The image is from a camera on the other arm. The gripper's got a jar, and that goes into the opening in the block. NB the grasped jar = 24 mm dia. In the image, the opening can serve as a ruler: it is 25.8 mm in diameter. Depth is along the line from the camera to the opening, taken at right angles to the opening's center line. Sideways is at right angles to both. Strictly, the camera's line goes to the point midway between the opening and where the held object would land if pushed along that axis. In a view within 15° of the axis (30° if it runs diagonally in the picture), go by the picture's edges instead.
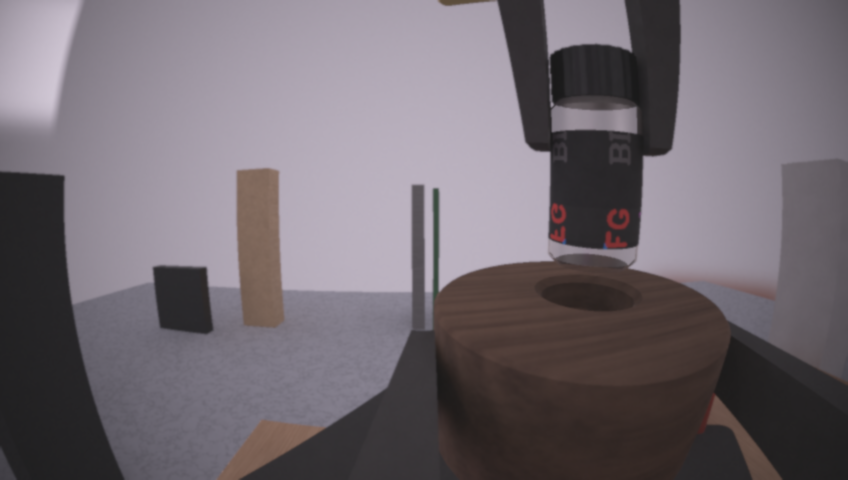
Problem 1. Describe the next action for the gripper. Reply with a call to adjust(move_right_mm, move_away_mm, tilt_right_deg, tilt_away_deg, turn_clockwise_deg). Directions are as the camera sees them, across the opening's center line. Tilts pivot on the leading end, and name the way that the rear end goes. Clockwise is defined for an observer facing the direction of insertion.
adjust(0.0, 0.0, 0, 0, 0)
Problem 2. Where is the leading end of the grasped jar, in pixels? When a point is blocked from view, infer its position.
(591, 262)
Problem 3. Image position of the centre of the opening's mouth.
(588, 290)
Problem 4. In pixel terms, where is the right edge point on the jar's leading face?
(628, 265)
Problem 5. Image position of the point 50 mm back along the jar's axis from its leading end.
(593, 67)
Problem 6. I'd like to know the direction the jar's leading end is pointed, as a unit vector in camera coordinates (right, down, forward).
[0.02, 0.98, 0.20]
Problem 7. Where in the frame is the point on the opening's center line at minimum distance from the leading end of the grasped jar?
(591, 262)
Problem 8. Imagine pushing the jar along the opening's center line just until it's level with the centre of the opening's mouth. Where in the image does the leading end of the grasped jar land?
(588, 290)
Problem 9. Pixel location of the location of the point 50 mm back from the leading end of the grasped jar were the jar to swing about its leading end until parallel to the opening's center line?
(593, 67)
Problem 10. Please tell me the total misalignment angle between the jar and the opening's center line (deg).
0°
